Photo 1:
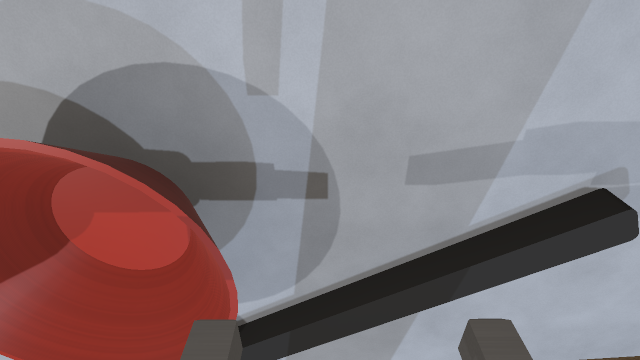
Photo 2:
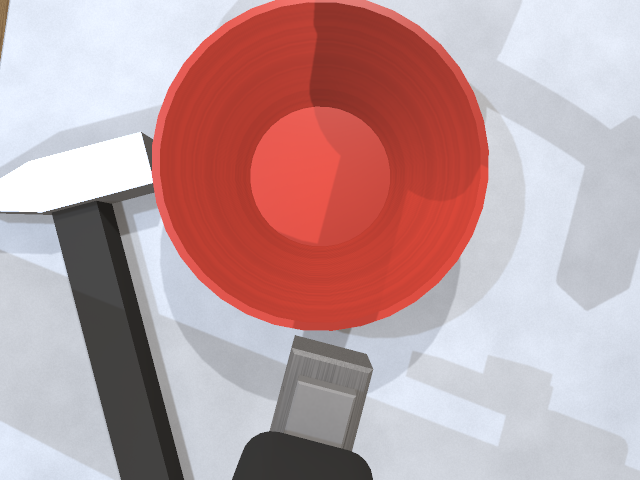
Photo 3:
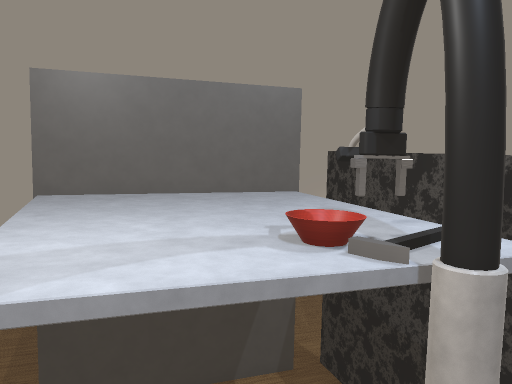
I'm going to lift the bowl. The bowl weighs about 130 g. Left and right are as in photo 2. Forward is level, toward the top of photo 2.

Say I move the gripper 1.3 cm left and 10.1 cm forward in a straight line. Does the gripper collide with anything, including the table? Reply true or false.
false
